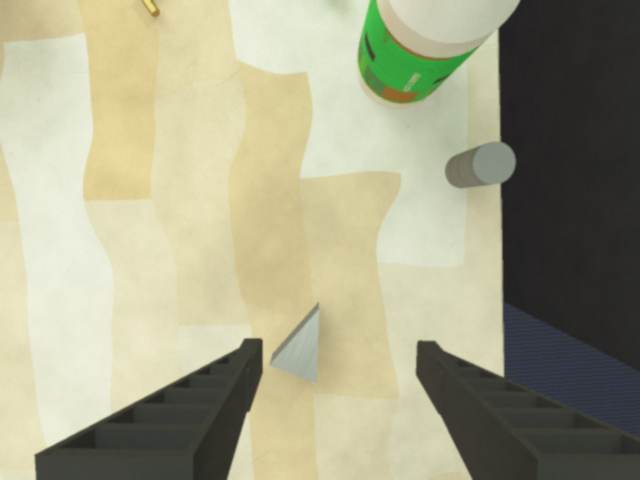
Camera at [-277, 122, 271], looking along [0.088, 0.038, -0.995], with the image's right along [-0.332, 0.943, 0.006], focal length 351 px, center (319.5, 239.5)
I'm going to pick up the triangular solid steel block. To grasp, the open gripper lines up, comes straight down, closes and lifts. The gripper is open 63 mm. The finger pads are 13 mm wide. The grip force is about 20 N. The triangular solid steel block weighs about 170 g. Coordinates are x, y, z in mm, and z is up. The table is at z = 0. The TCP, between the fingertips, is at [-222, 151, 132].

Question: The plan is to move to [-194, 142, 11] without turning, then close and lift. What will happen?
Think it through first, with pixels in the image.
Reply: Open fingertips: [264, 317] and [347, 319]
Their height above the table: 11 mm
Way in: clear.
The fingers overlap it by 11 mm from their tips.
Width at the pads: 13 mm
Once gripped, the pads press on it about 20° from head-on.
Weight: about 170 g
Center of mass: [302, 347], 23 mm horizontally from the middle of where it's gripped
The pads can hold that.
Answer: It's held firmly, and lifts cleanly.

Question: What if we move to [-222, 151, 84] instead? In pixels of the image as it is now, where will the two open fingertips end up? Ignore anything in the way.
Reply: [276, 318] and [391, 320]

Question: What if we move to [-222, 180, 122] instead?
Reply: [327, 367] and [469, 368]

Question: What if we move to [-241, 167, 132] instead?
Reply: [313, 323] and [467, 325]

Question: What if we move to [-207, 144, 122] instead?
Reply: [239, 372] and [382, 374]
